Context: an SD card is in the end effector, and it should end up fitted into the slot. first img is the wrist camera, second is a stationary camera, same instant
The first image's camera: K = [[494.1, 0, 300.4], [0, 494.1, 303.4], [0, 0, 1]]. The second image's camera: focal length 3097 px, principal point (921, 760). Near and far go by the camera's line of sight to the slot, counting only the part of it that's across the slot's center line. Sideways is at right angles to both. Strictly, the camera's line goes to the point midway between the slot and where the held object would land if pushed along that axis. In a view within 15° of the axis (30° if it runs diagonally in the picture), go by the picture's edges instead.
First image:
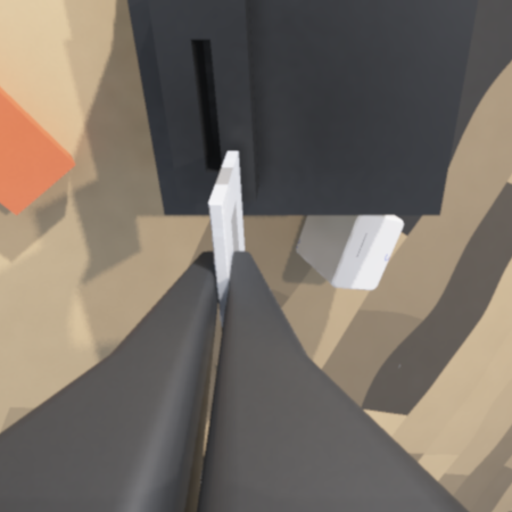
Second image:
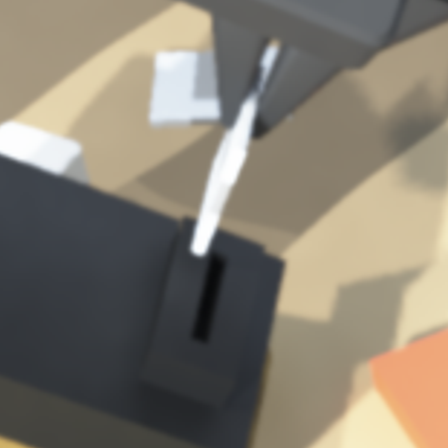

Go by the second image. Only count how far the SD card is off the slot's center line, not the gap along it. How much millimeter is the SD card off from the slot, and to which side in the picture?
7.4 mm to the left
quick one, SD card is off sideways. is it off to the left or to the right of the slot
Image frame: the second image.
to the left
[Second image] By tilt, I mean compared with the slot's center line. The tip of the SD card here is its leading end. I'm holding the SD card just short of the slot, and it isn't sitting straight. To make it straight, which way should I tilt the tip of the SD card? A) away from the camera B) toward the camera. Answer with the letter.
B
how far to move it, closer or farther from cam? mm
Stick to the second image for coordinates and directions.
closer, 18.3 mm
